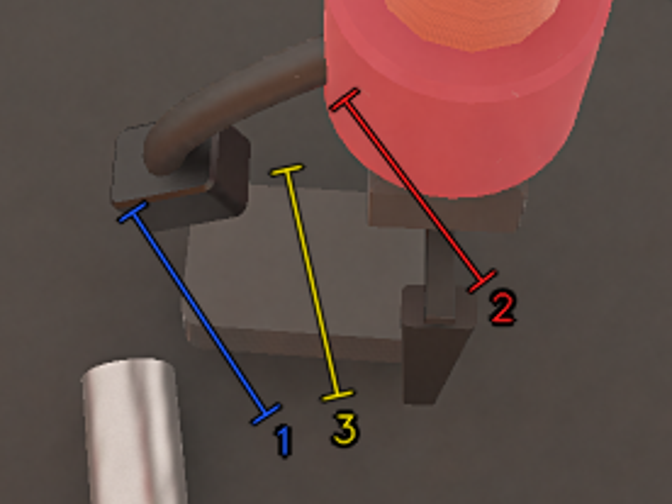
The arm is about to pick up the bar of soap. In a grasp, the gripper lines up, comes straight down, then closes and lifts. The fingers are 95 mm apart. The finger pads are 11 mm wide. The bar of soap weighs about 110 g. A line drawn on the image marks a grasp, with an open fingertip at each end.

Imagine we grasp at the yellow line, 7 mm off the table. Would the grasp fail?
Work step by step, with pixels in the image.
Open fingertips: (286, 169) and (337, 395)
Way in: clear.
The fingers overlap it by 19 mm from their tips.
Width at the pads: 63 mm
Once gripped, the pads press on it about 15° from head-on.
Weight: about 110 g
Center of mass: (306, 272), 2 mm horizontally from the middle of where it's gripped
The pads can hold that.
Answer: No
